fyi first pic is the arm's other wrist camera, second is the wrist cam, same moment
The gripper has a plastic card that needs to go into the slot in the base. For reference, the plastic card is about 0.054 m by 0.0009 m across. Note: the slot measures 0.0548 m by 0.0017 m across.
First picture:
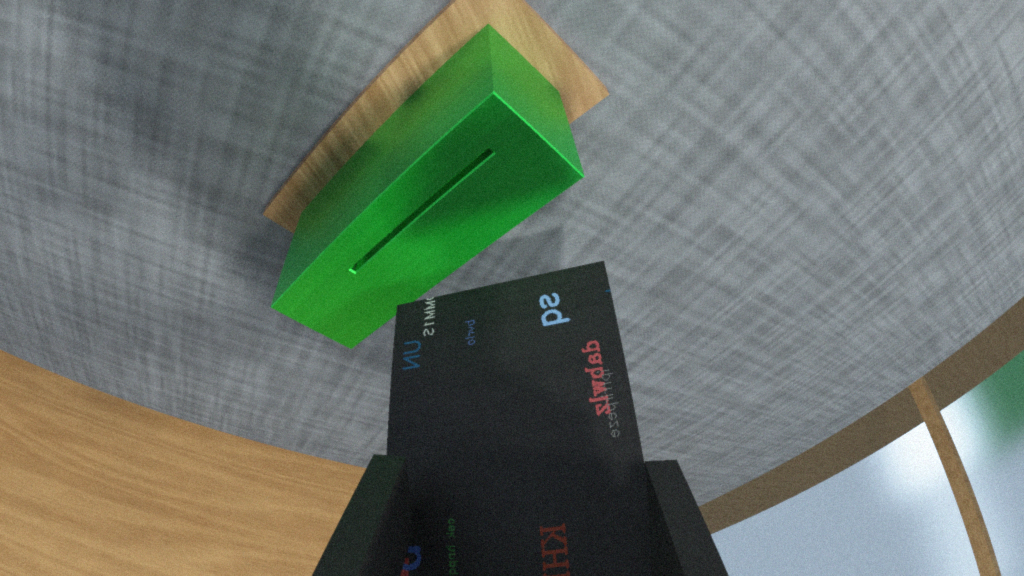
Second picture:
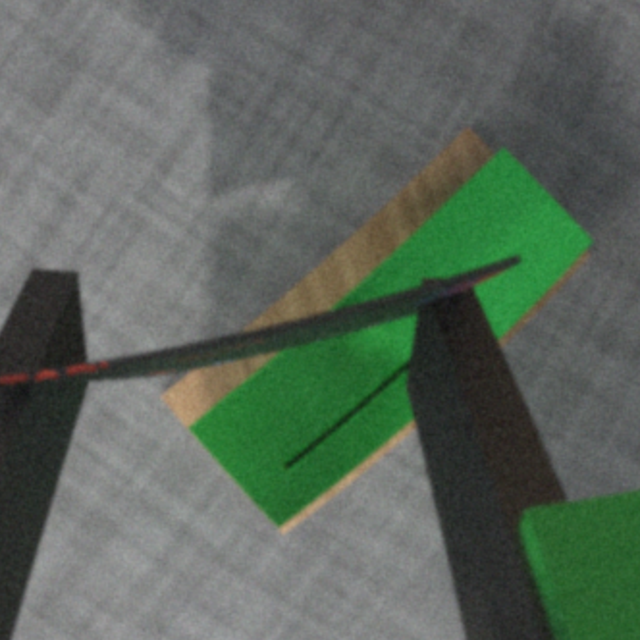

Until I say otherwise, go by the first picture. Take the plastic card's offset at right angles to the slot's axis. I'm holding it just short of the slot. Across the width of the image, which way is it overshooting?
To the right.
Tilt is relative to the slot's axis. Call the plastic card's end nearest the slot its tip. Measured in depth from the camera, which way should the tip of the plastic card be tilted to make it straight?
Away from the camera
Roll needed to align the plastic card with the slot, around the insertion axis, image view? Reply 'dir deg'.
ccw 27
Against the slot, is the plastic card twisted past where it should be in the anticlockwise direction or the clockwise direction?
clockwise
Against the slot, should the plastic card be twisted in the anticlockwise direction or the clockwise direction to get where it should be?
anticlockwise
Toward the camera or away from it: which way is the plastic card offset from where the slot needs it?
Away
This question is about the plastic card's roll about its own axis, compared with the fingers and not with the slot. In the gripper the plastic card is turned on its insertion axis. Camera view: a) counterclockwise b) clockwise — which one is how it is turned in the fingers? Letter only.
a
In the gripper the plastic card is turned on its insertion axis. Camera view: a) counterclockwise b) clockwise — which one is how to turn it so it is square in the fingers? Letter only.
b
